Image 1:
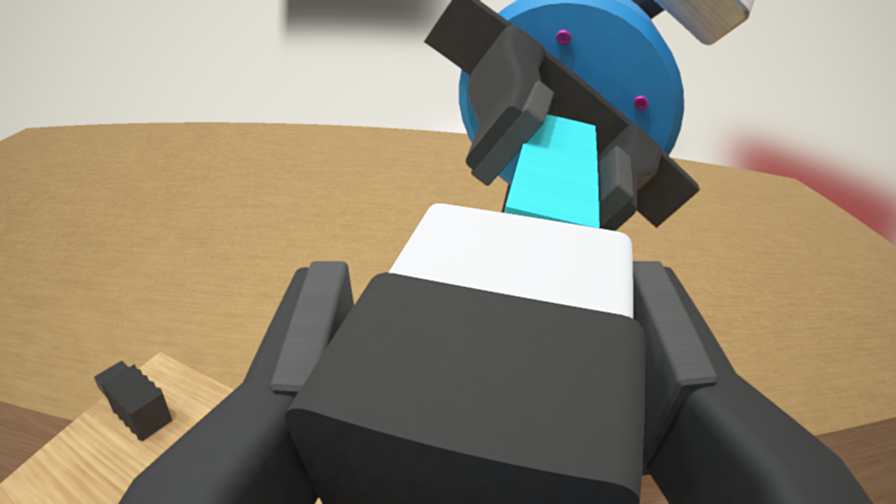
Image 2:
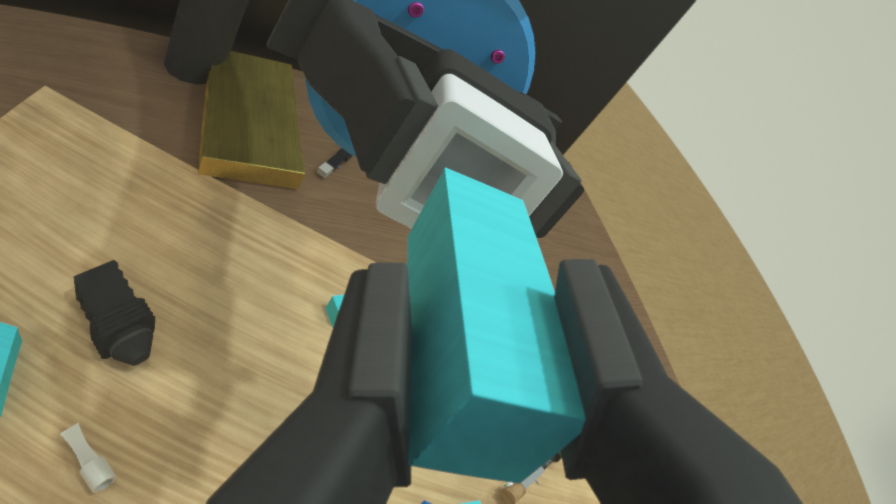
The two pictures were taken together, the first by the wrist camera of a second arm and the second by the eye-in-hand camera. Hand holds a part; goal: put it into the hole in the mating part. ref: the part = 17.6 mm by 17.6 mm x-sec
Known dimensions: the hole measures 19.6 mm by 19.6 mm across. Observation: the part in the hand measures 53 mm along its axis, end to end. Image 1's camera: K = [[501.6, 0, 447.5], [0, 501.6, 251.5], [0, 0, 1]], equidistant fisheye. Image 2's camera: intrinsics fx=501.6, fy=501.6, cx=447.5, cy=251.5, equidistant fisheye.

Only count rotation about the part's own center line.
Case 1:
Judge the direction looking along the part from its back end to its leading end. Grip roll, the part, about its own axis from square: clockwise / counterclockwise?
Clockwise
